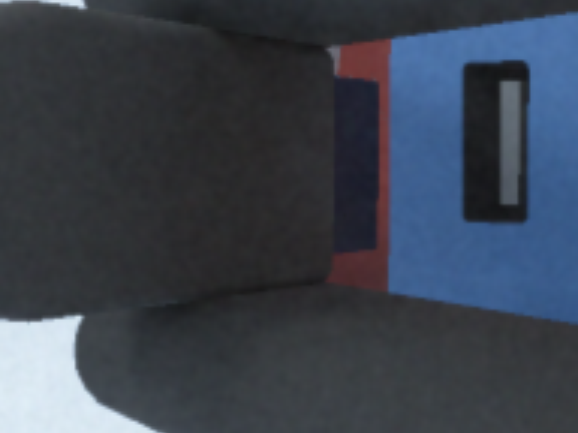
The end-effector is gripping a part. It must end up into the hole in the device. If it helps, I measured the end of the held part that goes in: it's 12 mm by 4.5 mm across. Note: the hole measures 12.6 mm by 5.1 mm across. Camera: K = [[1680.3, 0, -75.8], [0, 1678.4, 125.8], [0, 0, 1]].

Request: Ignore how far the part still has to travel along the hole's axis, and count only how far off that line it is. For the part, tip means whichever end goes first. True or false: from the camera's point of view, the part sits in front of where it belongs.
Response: False
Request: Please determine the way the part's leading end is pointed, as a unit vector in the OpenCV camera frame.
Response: [0.58, 0.02, 0.81]
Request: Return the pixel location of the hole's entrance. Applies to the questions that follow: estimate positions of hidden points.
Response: (495, 142)
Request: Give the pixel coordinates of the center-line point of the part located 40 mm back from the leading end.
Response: (57, 161)
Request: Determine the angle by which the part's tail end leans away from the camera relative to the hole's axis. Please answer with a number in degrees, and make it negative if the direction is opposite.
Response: 0.0
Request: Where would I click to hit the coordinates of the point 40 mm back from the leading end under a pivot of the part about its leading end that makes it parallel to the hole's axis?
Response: (57, 161)
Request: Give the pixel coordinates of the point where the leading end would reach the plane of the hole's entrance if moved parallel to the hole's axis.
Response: (431, 165)
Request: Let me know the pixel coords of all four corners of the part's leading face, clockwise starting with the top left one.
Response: (320, 81), (380, 80), (379, 250), (318, 247)
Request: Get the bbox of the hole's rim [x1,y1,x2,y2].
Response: [461, 60, 529, 224]
